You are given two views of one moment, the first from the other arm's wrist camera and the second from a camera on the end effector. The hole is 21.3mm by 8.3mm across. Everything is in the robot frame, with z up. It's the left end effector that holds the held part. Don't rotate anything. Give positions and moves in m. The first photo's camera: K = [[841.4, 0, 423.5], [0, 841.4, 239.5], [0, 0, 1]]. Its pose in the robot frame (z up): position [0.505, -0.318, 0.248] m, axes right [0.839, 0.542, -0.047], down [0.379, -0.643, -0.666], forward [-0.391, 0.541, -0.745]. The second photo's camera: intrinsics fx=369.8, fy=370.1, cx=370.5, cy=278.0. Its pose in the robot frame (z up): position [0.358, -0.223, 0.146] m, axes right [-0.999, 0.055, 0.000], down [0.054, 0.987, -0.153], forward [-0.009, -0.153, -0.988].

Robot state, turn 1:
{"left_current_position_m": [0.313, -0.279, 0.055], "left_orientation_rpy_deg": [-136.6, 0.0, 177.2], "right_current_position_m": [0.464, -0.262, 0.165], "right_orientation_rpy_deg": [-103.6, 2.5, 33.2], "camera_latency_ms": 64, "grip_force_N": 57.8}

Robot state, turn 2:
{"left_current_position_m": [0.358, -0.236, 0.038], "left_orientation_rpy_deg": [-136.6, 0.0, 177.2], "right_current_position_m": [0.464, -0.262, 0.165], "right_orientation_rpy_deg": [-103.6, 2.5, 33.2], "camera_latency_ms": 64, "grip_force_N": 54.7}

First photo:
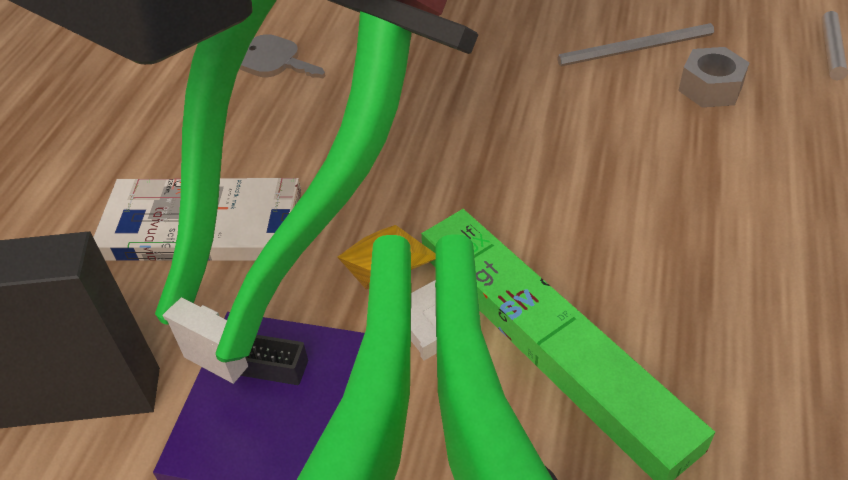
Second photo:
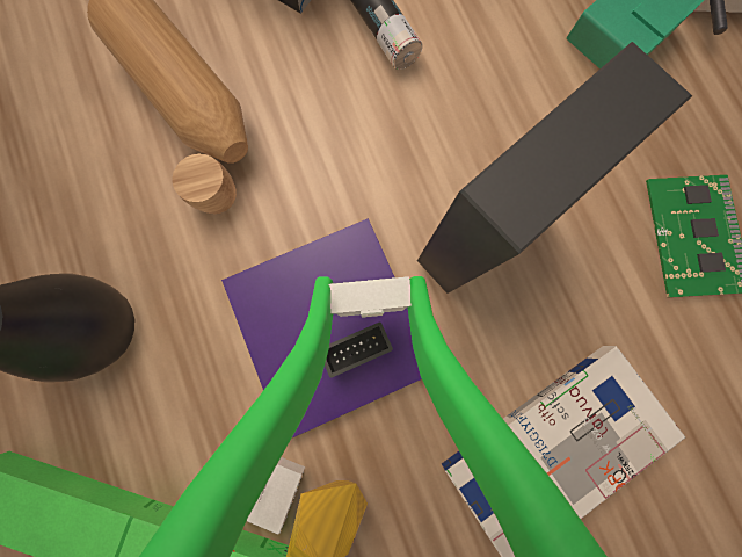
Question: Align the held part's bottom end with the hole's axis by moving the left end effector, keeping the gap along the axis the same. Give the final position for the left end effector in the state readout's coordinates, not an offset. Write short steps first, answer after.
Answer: Now at [0.358, -0.236, 0.038]
Move by [0.006, 0.015, 0.000]
x: 0.358 + 0.006 = 0.364
y: -0.236 + 0.015 = -0.221
z: 0.038 + 0.000 = 0.038
Answer: [0.364, -0.221, 0.038]
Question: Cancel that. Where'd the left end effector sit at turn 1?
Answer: [0.313, -0.279, 0.055]
